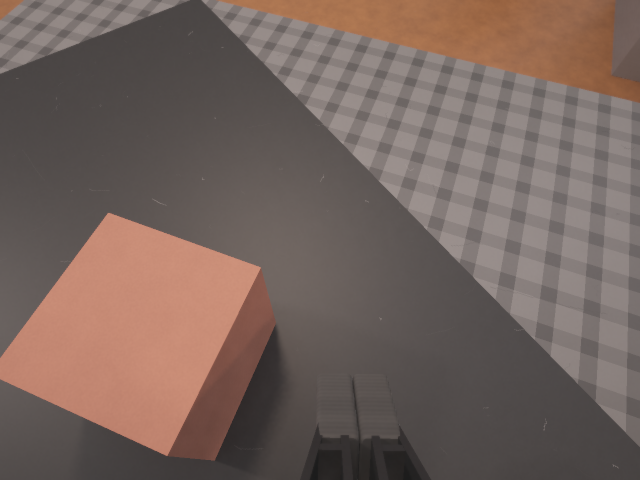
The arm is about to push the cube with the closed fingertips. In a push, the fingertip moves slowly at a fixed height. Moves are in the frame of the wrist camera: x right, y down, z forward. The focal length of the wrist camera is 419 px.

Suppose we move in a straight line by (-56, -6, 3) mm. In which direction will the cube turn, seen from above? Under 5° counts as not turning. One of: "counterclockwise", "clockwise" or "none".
clockwise

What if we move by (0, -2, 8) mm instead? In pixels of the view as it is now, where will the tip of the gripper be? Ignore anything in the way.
(349, 379)

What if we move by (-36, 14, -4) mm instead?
(228, 448)

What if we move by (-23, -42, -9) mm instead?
(271, 253)

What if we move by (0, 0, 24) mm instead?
(346, 370)

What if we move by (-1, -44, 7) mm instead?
(346, 245)

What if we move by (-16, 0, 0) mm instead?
(296, 395)
